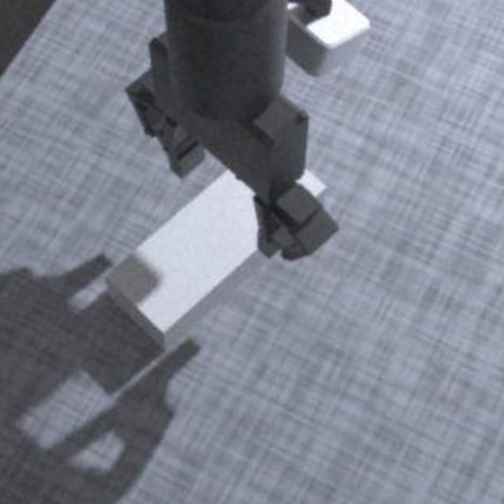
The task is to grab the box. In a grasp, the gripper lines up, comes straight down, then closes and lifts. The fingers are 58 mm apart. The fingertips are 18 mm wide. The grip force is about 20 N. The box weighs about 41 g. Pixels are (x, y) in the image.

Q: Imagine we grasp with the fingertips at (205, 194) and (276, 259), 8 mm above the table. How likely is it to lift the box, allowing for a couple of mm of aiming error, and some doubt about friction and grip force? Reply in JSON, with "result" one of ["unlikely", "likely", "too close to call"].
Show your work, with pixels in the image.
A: Way in: clear.
The fingers overlap it by 20 mm from their tips.
Width at the pads: 46 mm
Once gripped, the pads press on it head-on.
Weight: about 41 g
Center of mass: (217, 241), 18 mm horizontally from the middle of where it's gripped
The pads can hold that.
Answer: {"result": "likely"}
